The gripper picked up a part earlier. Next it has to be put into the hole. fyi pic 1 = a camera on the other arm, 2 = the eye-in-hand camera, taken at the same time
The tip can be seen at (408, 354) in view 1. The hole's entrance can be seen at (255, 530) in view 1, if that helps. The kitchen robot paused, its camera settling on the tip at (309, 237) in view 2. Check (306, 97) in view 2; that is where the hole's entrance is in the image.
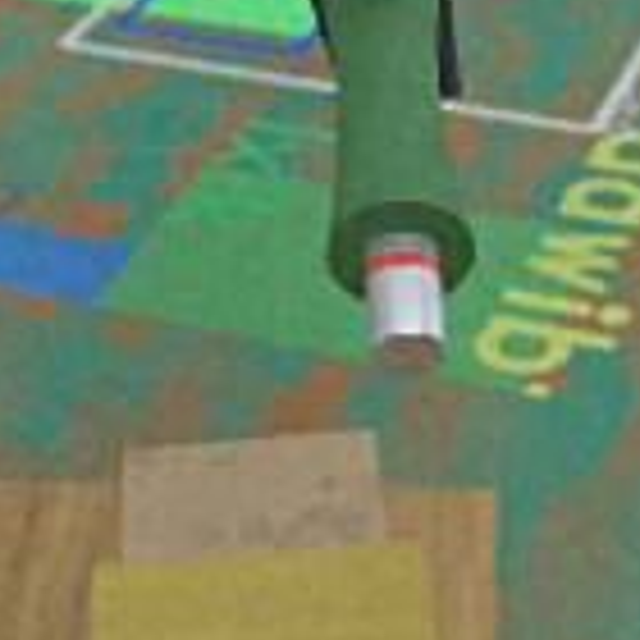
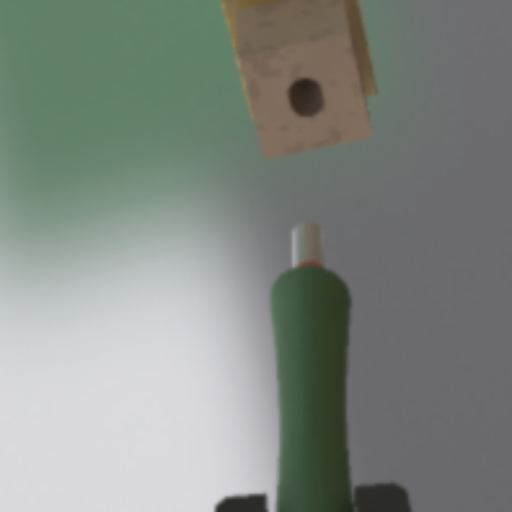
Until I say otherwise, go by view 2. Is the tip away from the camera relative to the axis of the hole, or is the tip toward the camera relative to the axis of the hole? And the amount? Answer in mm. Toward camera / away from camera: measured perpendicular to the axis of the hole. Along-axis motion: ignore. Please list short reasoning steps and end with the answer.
View 2: tip at (309, 237), hole at (306, 97)
View 1: tip at (408, 354), hole at (255, 530)
Let g be the gap along the axis, d the offset away from view 2's camera, and s the offset to the right in view 2
s ≈ -1.2 mm
In view 2 it looks 14.9 mm out along the axis: 0.53 g + 0.85 d + 0.01 s = 14.9
In view 1 it looks 10.0 mm across the axis (right is positive): 0.99 d + 0.12 s = 10.0
Solving: g = 11.7 mm, d = 10.2 mm
So: 10.2 mm away
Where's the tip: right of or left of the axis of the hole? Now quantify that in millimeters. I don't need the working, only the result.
1.2 mm left
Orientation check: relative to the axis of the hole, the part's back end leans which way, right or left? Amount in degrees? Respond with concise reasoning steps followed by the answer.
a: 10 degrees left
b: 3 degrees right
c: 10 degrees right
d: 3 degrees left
Tip at (309, 237)
30 mm back along its center line: (313, 461)
If it were straight, that would be at (328, 445)
The difference has a component of 16.0 px left
At about 11.05 px/mm, that's 16.0 / 11.05 = 1.4 mm
Its back end leans asin(1.4 / 30) = 3° that way, so its tip points right
So: d
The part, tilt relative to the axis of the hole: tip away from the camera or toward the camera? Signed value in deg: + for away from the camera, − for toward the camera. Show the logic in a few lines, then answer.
Tip at (309, 237)
30 mm back along its center line: (313, 461)
If it were straight, that would be at (328, 445)
The difference has a component of 15.2 px away from the camera
At about 8.38 px/mm, that's 15.2 / 8.38 = 1.8 mm
Its back end leans asin(1.8 / 30) = 3° that way, so its tip points toward the camera
So: -3
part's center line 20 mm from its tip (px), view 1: (393, 158)
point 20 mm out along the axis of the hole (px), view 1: (239, 318)
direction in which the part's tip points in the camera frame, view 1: [0.01, 0.44, -0.90]
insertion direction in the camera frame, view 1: [0.06, 0.39, -0.92]
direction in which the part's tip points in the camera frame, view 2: [-0.01, -0.47, 0.88]
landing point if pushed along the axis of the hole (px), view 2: (303, 174)
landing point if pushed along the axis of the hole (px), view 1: (430, 481)
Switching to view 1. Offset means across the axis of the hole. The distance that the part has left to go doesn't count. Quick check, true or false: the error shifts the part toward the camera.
True
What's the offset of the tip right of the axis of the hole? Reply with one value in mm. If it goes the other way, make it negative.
10.1
